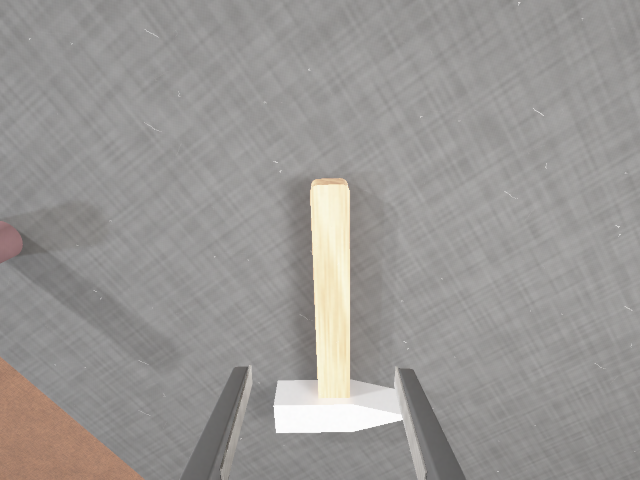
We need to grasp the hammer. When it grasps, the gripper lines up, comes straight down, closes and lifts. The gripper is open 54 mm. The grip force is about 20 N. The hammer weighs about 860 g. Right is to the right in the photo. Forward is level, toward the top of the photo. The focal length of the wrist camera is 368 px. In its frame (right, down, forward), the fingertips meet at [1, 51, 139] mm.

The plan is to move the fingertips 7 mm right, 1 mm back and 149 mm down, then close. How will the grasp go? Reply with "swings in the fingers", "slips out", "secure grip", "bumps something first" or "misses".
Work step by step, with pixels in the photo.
Open fingertips: [296, 240] and [367, 241]
Their height above the table: 26 mm
Way in: clear.
Between the pads: nothing. They close 2 mm short of it.
Answer: misses
